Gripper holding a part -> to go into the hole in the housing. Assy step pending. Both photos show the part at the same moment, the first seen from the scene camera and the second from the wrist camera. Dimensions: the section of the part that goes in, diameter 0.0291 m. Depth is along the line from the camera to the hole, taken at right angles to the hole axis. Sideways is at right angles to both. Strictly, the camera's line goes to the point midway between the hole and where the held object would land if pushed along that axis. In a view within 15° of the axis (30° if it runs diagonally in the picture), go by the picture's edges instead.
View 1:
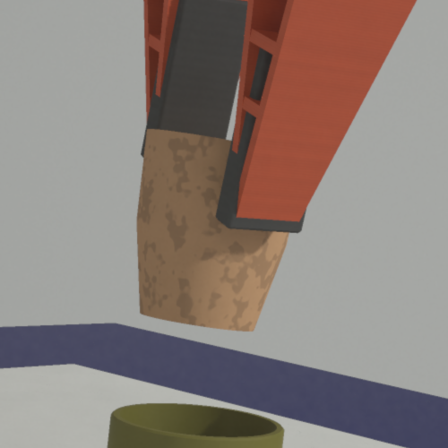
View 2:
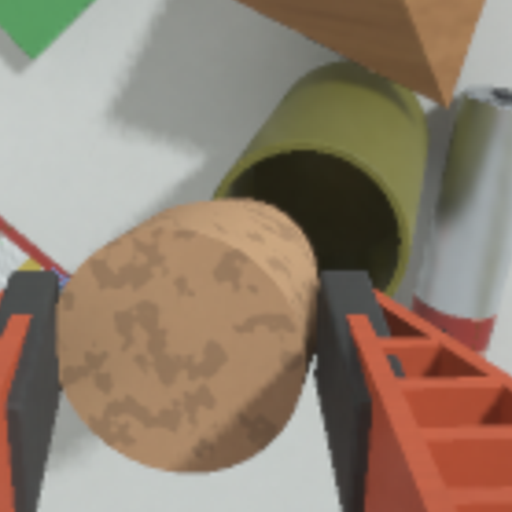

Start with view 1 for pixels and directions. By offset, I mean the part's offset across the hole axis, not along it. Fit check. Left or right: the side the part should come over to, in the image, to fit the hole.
Right
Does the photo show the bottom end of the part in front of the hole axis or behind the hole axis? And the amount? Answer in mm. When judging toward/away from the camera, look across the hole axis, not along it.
7 mm behind
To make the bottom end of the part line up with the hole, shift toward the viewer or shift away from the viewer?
toward
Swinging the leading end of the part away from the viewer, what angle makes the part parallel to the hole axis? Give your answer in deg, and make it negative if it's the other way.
3.3
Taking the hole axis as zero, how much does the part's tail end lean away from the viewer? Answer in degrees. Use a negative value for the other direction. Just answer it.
3.3
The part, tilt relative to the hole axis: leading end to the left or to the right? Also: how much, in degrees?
3.0° left
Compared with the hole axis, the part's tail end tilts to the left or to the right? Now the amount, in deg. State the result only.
3.0° right
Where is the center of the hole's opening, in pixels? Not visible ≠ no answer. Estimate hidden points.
[198, 419]
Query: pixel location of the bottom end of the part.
[197, 321]
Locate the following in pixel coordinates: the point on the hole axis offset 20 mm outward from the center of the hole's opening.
[210, 316]
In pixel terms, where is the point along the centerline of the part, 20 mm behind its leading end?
[214, 219]
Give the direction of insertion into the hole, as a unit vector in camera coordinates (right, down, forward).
[-0.12, 0.99, 0.06]
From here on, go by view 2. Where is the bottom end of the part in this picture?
[240, 272]
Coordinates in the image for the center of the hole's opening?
[306, 241]
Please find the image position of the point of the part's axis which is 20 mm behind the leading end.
[206, 315]
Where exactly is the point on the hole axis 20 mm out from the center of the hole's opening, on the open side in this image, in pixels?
[286, 286]
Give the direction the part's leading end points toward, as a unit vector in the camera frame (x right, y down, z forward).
[0.27, -0.30, 0.92]
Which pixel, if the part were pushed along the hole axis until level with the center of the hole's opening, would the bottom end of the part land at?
[262, 233]
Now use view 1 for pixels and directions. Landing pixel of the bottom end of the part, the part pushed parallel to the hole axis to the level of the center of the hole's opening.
[186, 412]
